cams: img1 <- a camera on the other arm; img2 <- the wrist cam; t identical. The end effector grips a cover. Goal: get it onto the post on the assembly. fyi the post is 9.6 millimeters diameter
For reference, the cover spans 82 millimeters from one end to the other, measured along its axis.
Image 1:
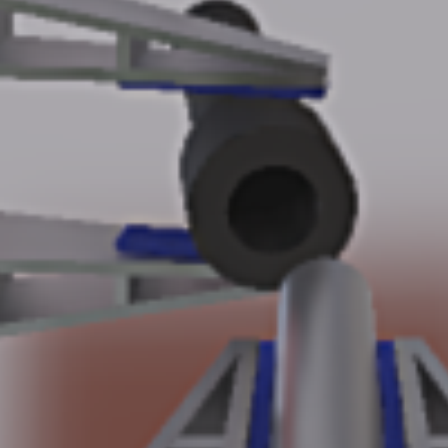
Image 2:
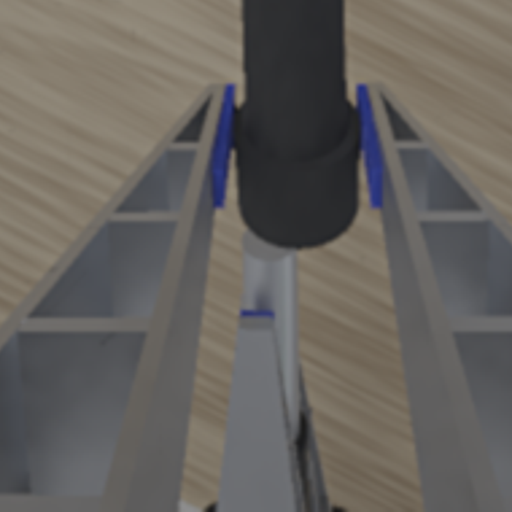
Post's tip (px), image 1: (325, 302)
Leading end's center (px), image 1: (273, 209)
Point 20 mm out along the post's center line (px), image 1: (324, 229)
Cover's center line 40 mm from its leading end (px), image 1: (239, 111)
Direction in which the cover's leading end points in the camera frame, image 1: [0.16, 0.16, -0.97]
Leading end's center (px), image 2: (298, 199)
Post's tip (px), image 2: (269, 240)
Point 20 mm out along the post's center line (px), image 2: (267, 137)
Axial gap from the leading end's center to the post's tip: 13 mm
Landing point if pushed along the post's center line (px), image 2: (299, 266)
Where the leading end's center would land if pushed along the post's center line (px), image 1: (269, 255)

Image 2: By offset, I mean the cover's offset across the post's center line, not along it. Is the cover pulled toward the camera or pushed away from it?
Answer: pulled

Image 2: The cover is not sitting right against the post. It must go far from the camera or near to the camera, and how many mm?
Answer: Far from the camera, by 6 mm.

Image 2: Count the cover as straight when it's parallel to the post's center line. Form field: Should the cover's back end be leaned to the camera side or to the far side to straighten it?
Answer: The back end should be leaned 9° to the far side.

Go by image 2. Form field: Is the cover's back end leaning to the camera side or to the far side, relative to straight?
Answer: The back end leans 9° to the camera side.
